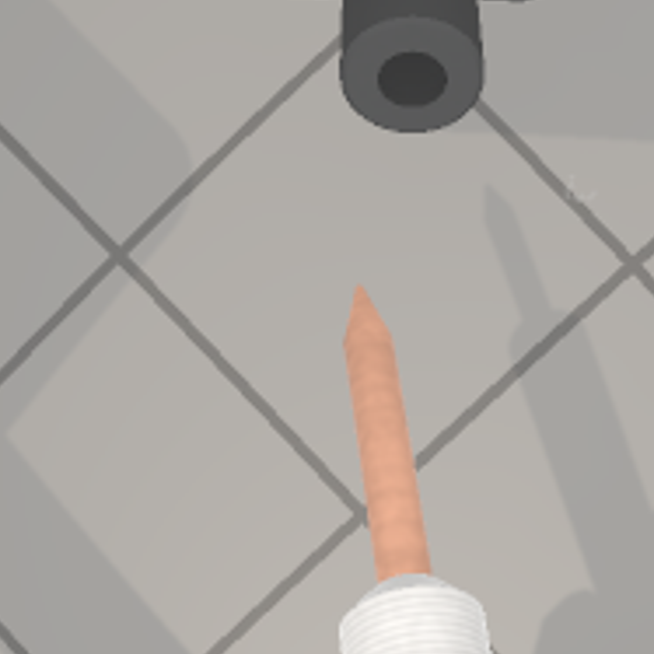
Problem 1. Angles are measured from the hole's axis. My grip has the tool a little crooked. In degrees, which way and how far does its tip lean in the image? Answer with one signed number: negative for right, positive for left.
7.3°
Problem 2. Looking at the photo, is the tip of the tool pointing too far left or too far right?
It's pointing too far left.
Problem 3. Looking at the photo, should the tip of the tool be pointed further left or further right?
It should be pointed further right.
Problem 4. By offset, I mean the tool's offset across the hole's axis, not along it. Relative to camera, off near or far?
Far
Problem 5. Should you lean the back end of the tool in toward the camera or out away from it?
toward
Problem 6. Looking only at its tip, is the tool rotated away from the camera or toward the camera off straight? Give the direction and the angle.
Toward the camera, 5.8°
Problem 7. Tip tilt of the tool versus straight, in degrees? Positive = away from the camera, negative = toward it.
-5.8°
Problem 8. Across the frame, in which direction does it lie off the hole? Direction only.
left
